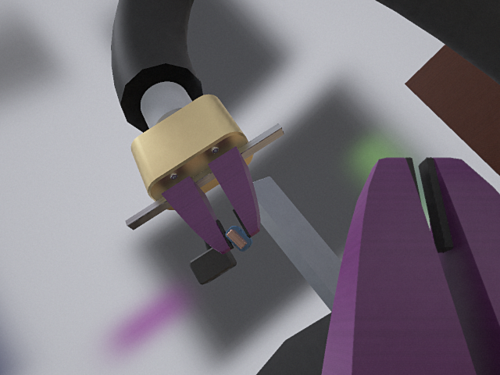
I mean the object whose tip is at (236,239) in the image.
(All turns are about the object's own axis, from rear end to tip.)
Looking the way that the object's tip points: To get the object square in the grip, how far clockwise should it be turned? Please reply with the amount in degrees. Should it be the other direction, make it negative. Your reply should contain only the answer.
-13
